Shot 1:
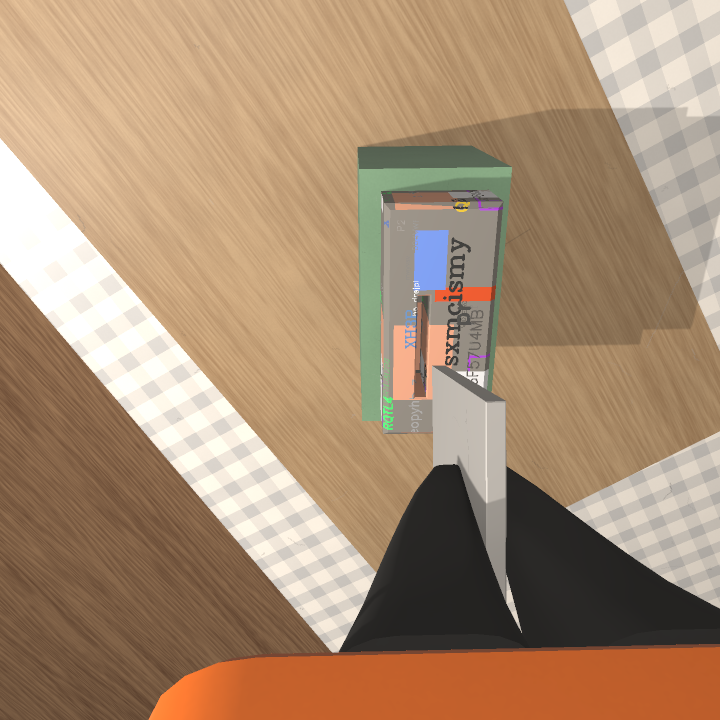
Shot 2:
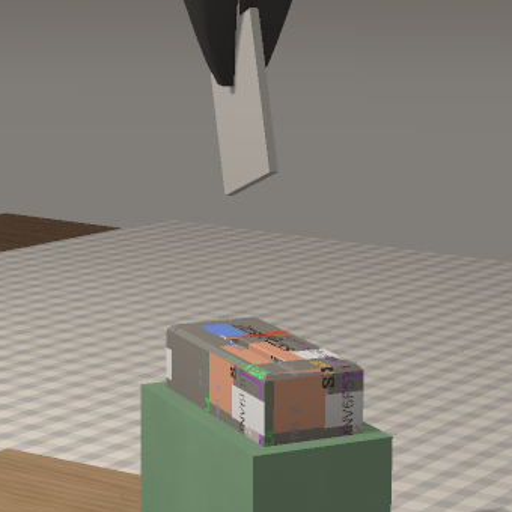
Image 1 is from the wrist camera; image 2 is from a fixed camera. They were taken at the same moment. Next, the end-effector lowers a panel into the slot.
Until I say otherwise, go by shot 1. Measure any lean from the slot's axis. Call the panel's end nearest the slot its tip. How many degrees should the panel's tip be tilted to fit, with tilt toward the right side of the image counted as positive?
6°

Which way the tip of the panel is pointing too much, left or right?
It points too much to the left.

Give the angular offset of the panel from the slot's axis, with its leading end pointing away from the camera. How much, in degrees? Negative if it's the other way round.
+19

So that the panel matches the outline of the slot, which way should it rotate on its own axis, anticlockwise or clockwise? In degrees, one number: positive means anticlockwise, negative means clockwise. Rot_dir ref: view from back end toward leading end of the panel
0

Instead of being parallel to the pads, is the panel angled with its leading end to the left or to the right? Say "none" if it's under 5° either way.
none

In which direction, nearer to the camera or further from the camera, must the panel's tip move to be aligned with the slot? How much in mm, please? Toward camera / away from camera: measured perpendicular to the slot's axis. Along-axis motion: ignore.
Further, 1.3 mm

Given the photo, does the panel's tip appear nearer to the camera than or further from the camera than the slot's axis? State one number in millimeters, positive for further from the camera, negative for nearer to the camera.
-1.3
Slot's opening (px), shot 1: (422, 348)
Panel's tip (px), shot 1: (439, 438)
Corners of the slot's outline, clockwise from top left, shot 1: (418, 296), (430, 296), (426, 397), (414, 397)
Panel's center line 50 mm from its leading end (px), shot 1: (484, 500)
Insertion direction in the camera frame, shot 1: [-0.01, -0.42, 0.91]
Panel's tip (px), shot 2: (250, 184)
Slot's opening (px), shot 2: (255, 349)
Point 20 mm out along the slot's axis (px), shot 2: (255, 294)
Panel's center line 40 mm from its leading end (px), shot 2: (237, 75)
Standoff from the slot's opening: 59.5 mm
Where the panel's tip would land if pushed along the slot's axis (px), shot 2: (249, 349)
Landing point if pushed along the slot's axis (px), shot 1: (416, 346)
